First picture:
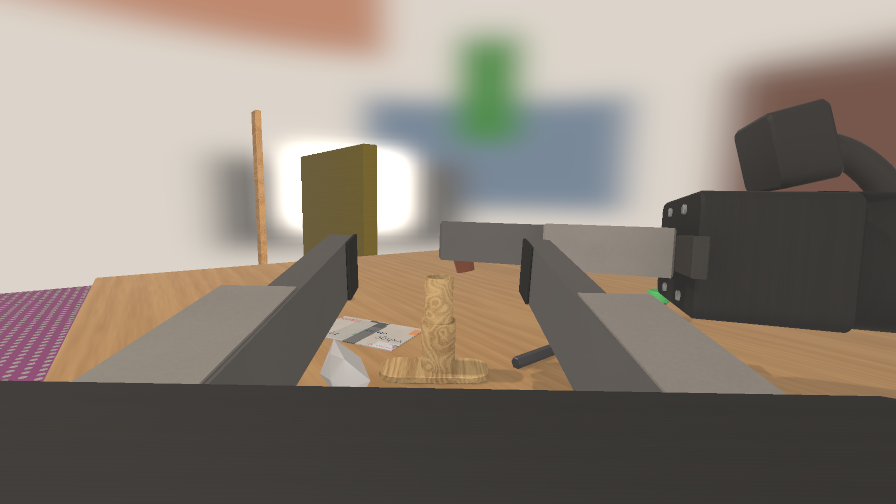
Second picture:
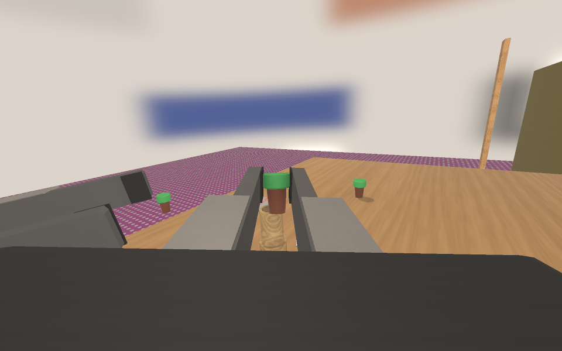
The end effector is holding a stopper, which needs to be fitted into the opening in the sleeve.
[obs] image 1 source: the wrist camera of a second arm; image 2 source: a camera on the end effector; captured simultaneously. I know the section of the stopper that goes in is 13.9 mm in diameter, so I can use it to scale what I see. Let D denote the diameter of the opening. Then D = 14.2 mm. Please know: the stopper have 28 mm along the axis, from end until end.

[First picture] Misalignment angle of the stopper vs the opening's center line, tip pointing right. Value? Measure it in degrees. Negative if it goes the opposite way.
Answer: 12.1
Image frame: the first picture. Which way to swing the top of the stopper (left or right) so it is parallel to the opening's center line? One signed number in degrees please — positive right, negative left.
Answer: 12.1
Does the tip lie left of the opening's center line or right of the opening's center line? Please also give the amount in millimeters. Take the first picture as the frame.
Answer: Right, 16.9 mm
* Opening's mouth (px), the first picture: [439, 276]
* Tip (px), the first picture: [465, 271]
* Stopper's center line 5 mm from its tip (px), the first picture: [464, 263]
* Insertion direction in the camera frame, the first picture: [-0.02, 0.99, 0.14]
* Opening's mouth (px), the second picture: [270, 208]
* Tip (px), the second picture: [277, 212]
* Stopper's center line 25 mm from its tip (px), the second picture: [276, 177]
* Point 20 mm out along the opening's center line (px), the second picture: [269, 184]
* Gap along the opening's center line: 3.8 mm
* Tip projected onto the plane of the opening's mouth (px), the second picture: [277, 217]
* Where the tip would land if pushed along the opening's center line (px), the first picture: [465, 277]
